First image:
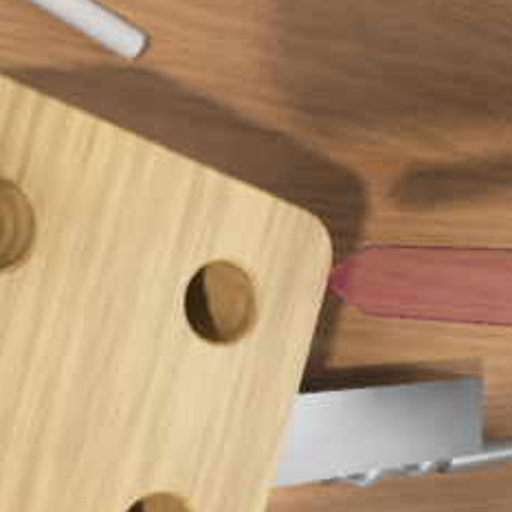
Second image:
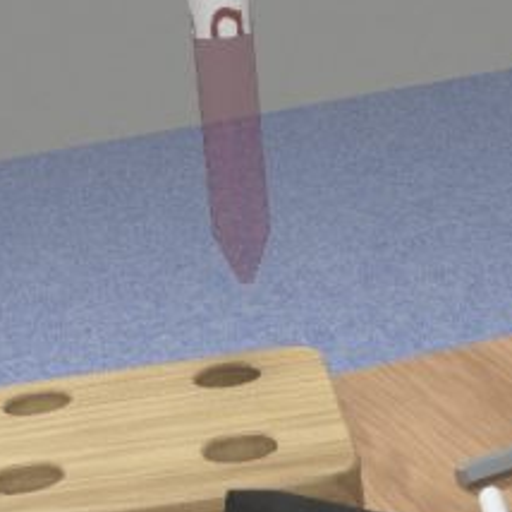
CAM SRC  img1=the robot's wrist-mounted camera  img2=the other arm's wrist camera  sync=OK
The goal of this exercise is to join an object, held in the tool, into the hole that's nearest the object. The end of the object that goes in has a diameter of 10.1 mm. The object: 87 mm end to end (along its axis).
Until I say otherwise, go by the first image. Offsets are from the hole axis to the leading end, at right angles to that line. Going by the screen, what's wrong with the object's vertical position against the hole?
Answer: It's high
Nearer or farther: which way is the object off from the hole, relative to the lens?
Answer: Nearer
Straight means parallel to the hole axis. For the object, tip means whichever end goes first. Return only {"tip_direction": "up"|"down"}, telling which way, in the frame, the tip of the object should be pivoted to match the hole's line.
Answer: {"tip_direction": "up"}
